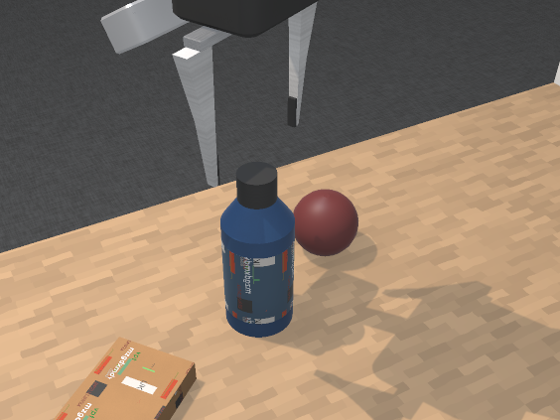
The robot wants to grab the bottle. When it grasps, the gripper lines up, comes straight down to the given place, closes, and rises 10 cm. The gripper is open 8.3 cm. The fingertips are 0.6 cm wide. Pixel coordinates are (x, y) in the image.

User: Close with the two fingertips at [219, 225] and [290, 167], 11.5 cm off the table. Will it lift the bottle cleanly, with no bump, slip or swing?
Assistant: Yes
